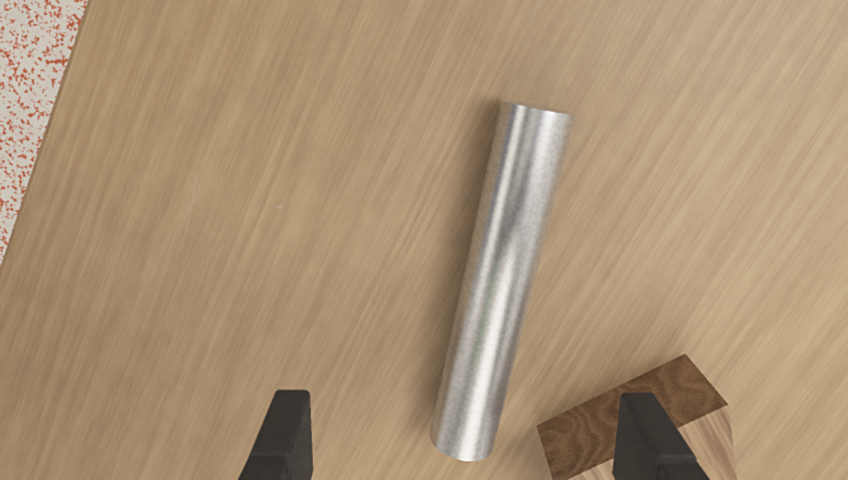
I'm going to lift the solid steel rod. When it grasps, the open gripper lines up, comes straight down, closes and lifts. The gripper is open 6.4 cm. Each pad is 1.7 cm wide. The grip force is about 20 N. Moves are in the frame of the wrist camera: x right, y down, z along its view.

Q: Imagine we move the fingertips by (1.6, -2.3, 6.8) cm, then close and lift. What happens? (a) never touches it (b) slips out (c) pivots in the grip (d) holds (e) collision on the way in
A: b
